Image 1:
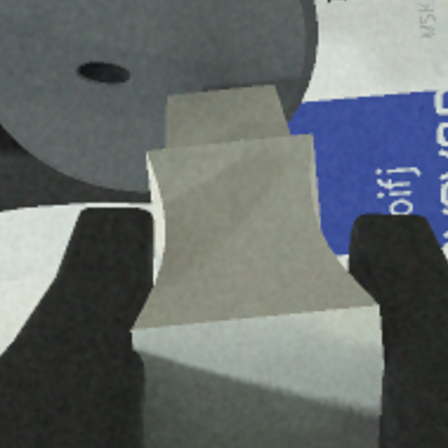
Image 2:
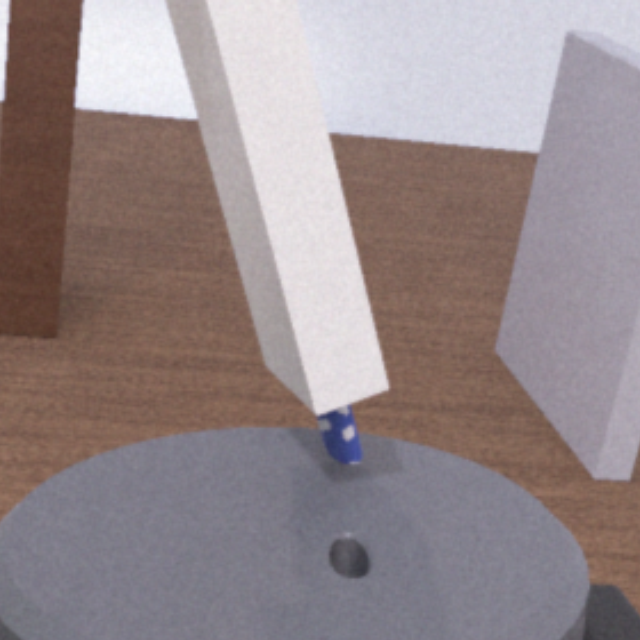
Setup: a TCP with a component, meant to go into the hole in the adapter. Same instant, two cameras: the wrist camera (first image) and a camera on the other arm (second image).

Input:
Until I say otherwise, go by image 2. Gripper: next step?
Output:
Tilt the component's back end 15 degrees to the right and 3 degrees away from the viewer, pivoting on its leading end. Turn it 15 degrees clockwise, as seen from its back end. Shift the component 0.7 mm to the right and 13.5 mm toward the viewer. Then push it straight in.

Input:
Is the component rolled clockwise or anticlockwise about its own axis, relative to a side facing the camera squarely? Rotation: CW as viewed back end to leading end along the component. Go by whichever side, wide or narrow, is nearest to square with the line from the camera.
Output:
Anticlockwise

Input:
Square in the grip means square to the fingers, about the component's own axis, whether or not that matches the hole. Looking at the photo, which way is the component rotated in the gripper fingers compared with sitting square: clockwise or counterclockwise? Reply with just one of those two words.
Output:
counterclockwise

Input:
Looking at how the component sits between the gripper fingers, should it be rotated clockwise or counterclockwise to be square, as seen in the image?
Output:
Clockwise
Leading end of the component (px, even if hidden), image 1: [221, 102]
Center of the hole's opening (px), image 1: [104, 74]
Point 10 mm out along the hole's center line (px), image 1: [99, 114]
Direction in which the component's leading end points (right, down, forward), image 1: [0.01, -0.23, 0.97]
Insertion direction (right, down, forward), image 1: [0.03, -0.48, 0.87]
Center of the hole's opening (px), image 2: [349, 554]
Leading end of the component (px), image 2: [343, 450]
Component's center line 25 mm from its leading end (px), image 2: [255, 108]
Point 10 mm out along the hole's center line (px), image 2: [355, 407]
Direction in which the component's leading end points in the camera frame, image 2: [0.28, 0.86, 0.44]
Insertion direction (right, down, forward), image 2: [0.01, 0.90, 0.44]
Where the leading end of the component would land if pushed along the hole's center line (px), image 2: [342, 470]
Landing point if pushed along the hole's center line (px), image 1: [221, 96]

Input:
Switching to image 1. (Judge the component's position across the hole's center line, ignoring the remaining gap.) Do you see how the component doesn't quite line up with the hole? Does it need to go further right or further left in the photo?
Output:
It needs to go further left.

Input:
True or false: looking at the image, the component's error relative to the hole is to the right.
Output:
True
